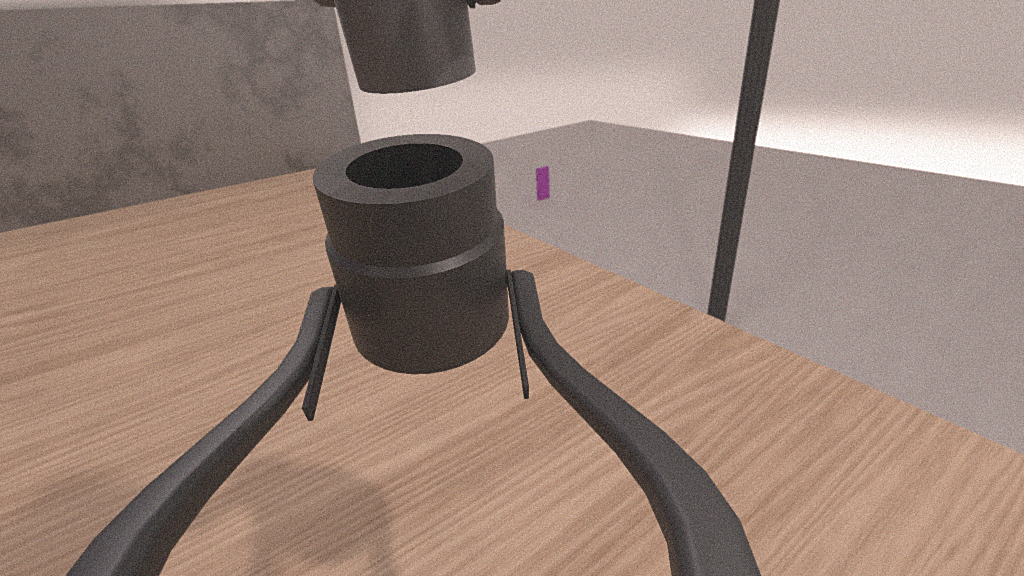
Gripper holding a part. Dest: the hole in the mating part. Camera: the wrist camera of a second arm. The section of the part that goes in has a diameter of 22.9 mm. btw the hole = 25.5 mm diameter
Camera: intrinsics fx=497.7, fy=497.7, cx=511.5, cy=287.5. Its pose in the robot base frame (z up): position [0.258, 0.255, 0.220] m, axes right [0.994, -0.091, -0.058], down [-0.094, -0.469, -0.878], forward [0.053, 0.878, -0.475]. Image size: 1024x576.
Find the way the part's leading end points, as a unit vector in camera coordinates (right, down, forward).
[0.11, 0.82, 0.57]
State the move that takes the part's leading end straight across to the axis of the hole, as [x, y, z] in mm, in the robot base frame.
[-5.6, 1.9, 0.3]
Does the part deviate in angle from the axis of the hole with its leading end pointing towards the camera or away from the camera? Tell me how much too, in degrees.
Towards, 2°
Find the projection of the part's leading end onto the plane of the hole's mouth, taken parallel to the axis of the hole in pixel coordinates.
(430, 165)
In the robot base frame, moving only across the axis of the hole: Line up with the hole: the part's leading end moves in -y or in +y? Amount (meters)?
+y, 0.0019 m
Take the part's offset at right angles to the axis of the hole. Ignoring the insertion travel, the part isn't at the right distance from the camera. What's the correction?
Move it farther from the camera.
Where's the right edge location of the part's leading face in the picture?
(475, 68)
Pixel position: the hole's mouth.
(405, 163)
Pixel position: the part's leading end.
(417, 77)
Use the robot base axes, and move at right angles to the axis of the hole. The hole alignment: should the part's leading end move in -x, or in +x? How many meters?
-x, 0.0056 m
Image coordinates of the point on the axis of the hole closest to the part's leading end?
(390, 77)
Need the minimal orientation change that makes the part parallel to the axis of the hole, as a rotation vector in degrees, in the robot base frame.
[2, 4, 1]
